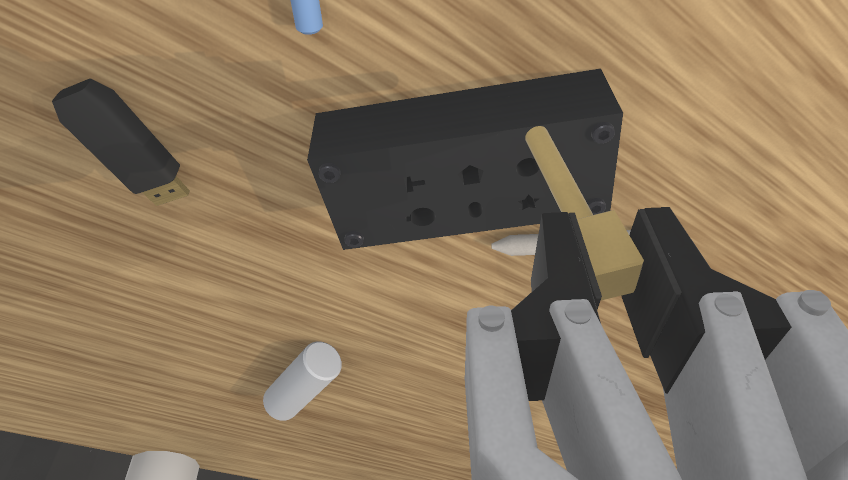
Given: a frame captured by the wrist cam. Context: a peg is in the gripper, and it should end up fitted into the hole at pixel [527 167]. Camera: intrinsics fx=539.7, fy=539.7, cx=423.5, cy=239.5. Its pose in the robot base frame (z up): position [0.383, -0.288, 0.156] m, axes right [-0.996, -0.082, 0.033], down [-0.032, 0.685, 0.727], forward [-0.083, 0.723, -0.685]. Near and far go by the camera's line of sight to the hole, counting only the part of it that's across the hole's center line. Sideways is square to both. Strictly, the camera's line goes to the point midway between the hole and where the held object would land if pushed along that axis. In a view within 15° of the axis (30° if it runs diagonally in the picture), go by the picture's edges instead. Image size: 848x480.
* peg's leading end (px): (536, 135)
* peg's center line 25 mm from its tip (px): (569, 198)
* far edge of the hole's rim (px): (530, 176)
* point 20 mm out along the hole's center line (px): (539, 211)
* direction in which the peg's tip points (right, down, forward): [-0.19, -0.75, 0.64]
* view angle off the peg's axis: 44 deg

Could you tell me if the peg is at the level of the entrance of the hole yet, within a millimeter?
no
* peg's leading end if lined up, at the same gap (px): (532, 186)
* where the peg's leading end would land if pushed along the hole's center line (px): (530, 116)

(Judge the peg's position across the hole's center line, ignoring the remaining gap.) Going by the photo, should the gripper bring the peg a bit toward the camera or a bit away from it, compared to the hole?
A bit away from the camera, 18.3 mm.

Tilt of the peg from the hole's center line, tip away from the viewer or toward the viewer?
toward

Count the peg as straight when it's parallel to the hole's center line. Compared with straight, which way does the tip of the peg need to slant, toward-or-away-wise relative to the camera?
Away from the camera

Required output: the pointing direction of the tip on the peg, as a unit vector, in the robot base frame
[0.16, -0.03, -0.99]

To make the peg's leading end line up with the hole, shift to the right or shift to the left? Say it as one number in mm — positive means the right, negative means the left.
-4.7

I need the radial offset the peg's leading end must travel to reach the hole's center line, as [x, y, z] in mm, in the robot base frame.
[-3.4, 18.6, 0.0]

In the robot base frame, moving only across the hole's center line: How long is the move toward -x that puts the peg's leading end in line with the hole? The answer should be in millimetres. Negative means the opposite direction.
3.4
